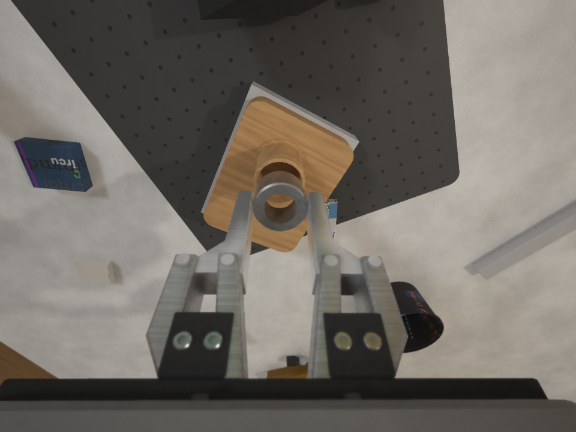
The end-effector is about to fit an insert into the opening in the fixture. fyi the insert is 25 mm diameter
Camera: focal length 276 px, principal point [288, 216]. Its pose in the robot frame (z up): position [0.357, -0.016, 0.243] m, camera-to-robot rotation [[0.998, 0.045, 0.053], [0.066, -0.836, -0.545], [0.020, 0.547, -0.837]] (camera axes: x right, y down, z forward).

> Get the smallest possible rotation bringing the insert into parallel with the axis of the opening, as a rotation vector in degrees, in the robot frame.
[5, -1, 0]
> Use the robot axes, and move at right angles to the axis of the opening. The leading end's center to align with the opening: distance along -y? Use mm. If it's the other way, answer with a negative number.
2.5
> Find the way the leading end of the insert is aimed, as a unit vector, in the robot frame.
[-0.03, -0.09, -1.00]
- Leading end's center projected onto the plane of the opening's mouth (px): [279, 179]
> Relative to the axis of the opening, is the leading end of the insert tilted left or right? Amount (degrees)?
Left, 1.6°
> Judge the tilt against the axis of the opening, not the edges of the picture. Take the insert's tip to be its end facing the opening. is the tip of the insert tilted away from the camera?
yes
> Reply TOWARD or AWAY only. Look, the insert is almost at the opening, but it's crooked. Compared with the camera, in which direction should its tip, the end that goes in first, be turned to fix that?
TOWARD
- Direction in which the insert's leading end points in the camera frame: [-0.05, -0.47, 0.88]
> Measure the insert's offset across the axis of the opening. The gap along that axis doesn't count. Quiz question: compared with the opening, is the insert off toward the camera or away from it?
Toward it
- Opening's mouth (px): [279, 183]
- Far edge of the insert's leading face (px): [279, 216]
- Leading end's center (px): [279, 194]
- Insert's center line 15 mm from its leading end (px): [280, 207]
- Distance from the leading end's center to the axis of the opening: 2.5 mm
